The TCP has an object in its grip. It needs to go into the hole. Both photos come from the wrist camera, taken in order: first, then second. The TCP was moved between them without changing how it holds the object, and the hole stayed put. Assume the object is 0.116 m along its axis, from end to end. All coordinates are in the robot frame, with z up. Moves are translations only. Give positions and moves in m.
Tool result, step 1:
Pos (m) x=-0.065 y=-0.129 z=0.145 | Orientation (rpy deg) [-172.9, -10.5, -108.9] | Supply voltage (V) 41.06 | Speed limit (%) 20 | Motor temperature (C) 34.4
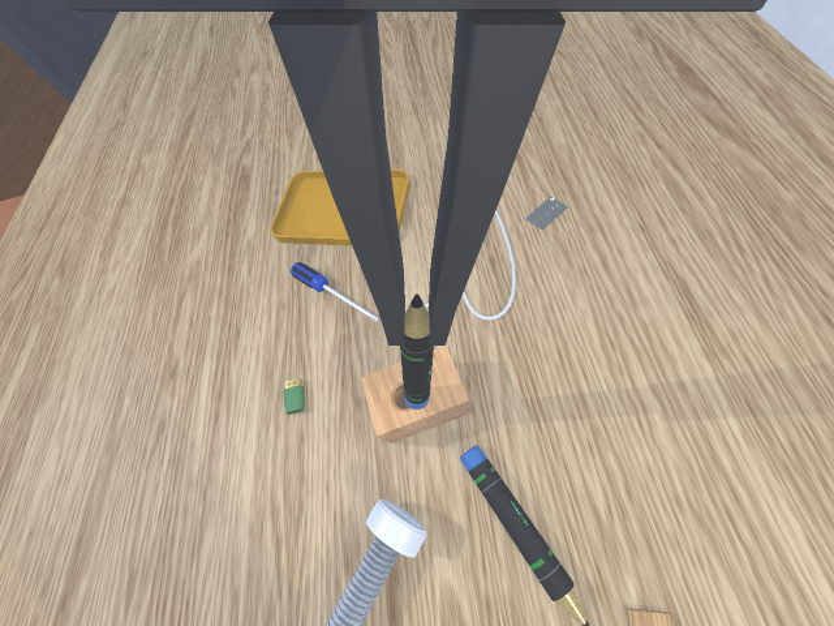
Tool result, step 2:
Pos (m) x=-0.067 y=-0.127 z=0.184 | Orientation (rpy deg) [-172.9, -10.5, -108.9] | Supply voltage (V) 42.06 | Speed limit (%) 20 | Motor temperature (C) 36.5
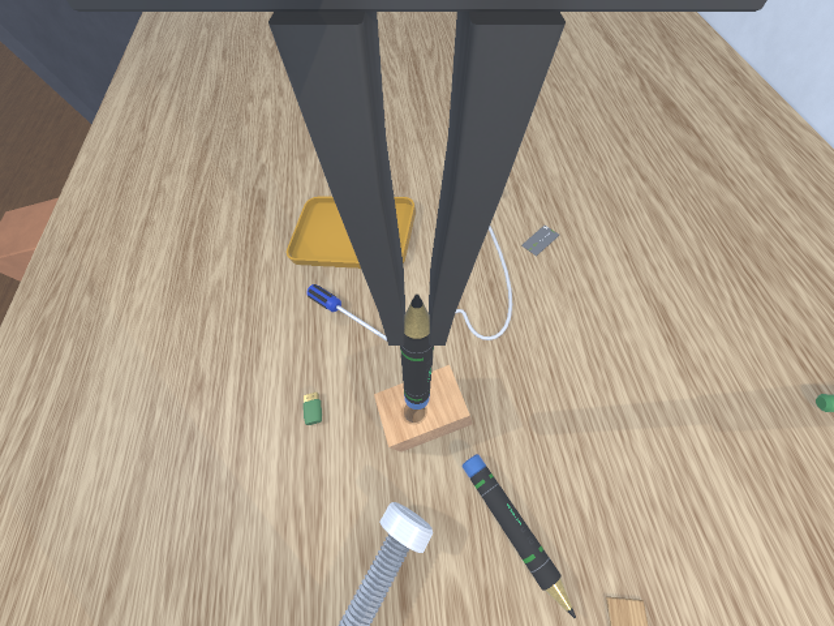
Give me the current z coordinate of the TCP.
0.184 m
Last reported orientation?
[-172.9, -10.5, -108.9]
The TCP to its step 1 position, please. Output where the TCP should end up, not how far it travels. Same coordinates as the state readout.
x=-0.065 y=-0.129 z=0.145
